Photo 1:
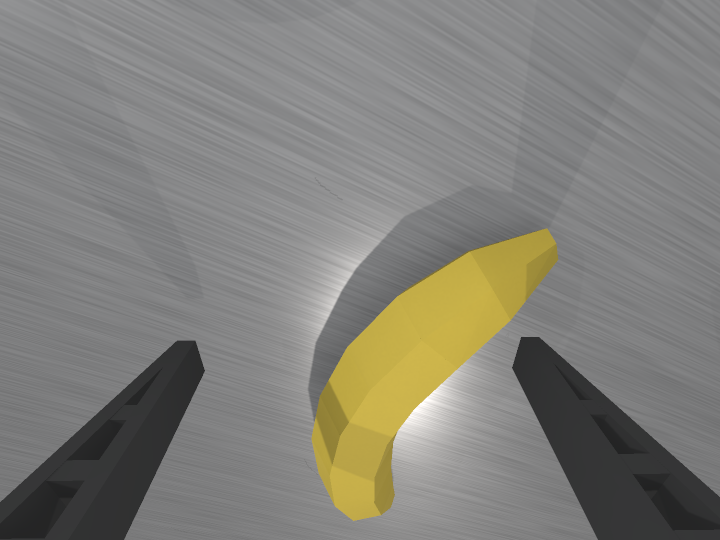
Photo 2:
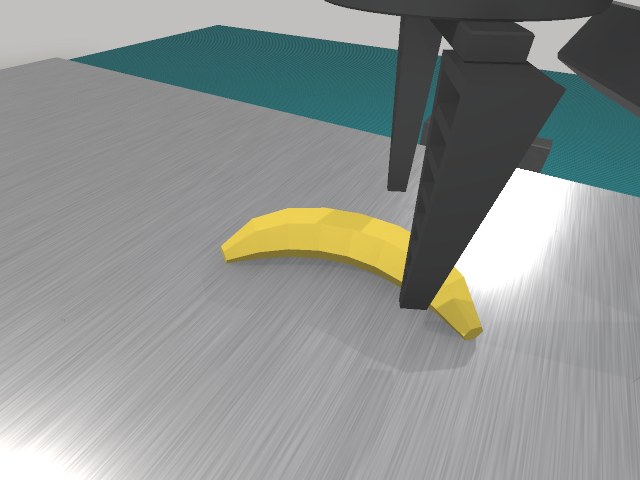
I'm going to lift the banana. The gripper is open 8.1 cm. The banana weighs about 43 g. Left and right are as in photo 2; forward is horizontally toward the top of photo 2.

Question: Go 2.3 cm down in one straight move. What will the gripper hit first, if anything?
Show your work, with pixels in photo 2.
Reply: Path of the gripper's tip: (402, 236) to (396, 269)
Height above the table: 1.4 cm to -0.9 cm
After 1.5 cm, a finger hits the table at (418, 322).
Answer: The table
